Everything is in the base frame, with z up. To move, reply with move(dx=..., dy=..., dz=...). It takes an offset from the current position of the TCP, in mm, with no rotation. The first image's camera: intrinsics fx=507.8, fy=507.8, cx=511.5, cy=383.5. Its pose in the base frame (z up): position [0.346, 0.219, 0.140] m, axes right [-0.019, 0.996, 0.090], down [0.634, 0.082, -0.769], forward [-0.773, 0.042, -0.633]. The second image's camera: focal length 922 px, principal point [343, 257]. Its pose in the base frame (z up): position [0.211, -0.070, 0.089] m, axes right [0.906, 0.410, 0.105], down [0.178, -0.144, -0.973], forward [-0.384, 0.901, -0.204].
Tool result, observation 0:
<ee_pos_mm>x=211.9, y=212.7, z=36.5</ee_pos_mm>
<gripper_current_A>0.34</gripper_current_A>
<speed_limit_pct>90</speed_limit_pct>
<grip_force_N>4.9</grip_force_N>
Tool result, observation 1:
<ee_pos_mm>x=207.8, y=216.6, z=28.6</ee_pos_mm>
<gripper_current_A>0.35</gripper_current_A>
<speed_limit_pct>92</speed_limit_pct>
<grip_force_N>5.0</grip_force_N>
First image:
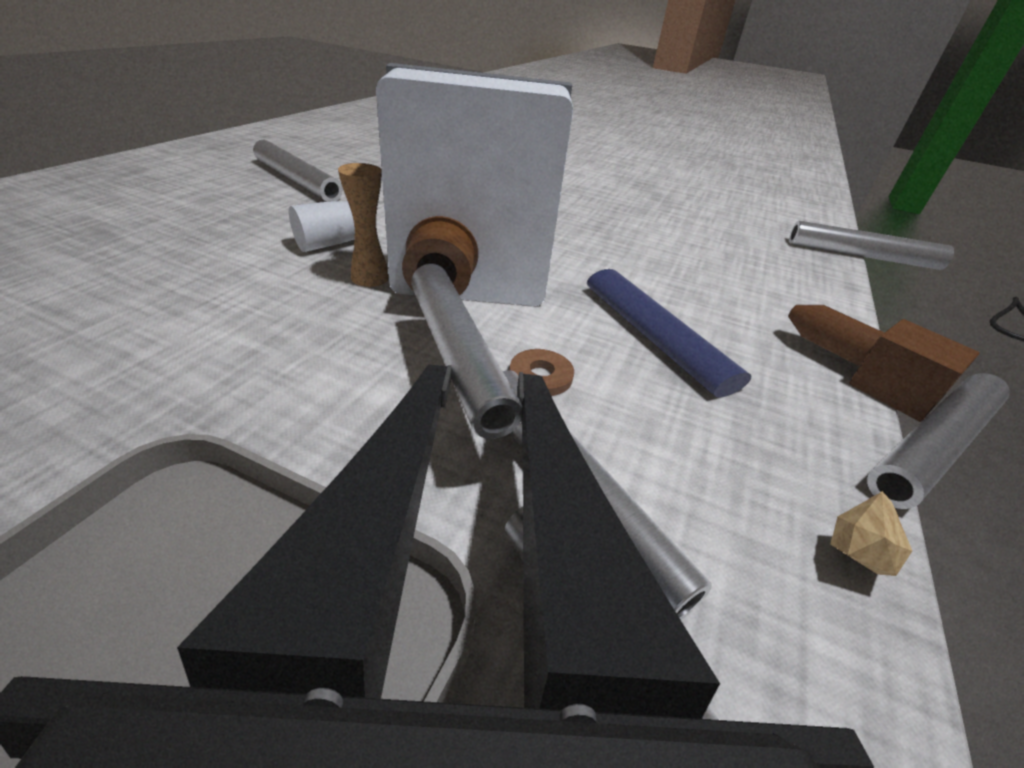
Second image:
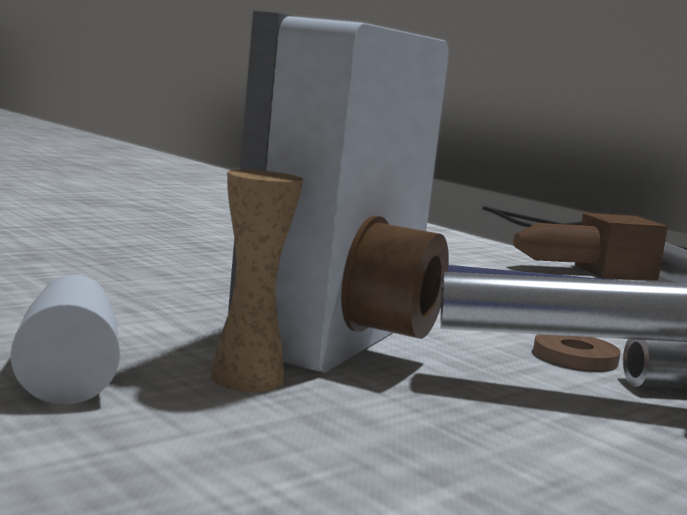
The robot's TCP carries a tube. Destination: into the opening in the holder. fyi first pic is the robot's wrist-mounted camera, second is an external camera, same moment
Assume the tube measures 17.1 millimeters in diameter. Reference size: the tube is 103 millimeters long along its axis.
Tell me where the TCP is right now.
x=207.8, y=216.6, z=28.6
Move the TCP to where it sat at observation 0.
move(dx=4.1, dy=-3.9, dz=7.9)
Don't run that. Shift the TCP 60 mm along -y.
move(dx=0.0, dy=-60.0, dz=0.0)
